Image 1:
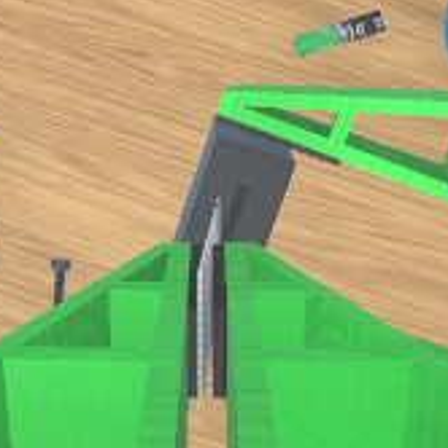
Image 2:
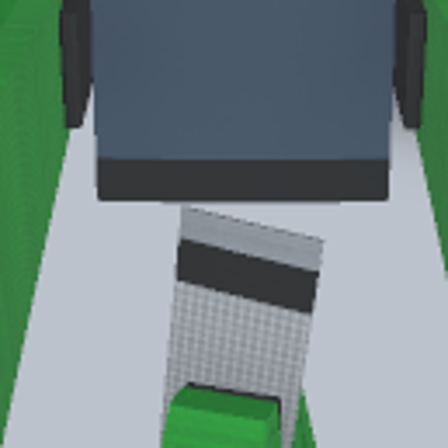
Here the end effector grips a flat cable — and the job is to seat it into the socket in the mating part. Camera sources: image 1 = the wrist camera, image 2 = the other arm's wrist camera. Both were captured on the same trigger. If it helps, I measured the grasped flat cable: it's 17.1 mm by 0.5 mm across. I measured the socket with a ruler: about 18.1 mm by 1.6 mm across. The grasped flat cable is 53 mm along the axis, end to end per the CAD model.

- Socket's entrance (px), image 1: [227, 233]
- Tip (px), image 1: [218, 247]
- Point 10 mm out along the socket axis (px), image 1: [228, 252]
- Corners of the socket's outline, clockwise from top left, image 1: [240, 185], [248, 188], [215, 280], [207, 278]
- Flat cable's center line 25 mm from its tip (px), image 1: [211, 282]
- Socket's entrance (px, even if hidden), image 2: [242, 179]
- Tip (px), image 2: [251, 223]
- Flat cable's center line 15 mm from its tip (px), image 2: [238, 331]
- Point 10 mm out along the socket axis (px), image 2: [242, 260]
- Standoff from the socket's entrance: 6.0 mm
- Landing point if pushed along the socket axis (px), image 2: [252, 175]
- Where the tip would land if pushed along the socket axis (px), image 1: [217, 236]
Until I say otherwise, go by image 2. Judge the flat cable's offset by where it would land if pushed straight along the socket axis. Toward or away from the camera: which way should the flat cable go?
Toward the camera
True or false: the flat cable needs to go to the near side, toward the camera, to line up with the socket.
True
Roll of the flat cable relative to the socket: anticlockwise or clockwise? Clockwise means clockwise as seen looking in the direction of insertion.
Anticlockwise
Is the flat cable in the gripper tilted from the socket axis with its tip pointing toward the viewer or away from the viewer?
Toward
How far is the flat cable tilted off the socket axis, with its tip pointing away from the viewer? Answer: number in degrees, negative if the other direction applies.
-5
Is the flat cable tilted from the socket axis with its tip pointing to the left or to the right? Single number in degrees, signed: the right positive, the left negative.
6
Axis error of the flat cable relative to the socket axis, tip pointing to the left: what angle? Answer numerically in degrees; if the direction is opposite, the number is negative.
-6
